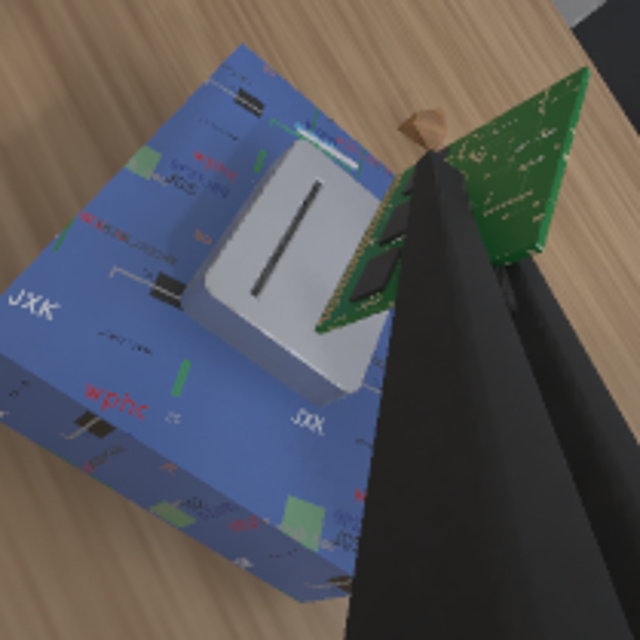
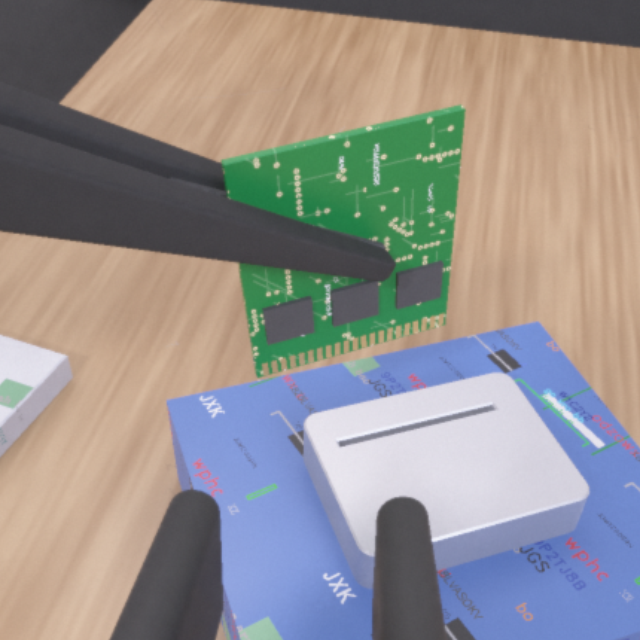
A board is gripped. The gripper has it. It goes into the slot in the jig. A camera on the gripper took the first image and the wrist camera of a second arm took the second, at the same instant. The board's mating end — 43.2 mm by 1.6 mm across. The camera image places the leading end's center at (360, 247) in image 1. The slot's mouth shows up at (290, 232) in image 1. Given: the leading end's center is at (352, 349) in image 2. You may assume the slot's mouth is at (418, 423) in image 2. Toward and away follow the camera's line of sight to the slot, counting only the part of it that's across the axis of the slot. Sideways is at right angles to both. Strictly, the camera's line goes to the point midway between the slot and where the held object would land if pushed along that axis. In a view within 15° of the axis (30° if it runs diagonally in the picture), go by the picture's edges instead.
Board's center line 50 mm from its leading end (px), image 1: (555, 151)
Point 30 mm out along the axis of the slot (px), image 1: (358, 178)
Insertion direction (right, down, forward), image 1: [-0.63, 0.46, 0.63]
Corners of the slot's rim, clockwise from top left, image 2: (337, 439), (492, 403), (496, 408), (340, 445)
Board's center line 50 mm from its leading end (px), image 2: (346, 145)
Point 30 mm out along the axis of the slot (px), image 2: (432, 334)
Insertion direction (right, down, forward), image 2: [-0.04, 0.69, 0.73]
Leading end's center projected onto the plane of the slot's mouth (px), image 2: (345, 458)
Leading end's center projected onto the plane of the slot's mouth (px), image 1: (271, 309)
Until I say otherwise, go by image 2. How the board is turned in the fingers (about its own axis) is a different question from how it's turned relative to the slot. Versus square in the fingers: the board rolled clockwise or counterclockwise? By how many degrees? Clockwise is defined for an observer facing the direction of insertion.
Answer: 0°
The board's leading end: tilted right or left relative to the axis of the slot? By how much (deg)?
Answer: Right, 3°
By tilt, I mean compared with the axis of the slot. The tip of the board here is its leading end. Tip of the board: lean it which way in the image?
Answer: Left
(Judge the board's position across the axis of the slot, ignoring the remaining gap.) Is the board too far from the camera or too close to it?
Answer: Too close to the camera, by 15 mm.
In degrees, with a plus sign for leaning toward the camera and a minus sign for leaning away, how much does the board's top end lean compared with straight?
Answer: +6°
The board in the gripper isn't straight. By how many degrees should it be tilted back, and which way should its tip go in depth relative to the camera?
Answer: 6°, tip toward the camera
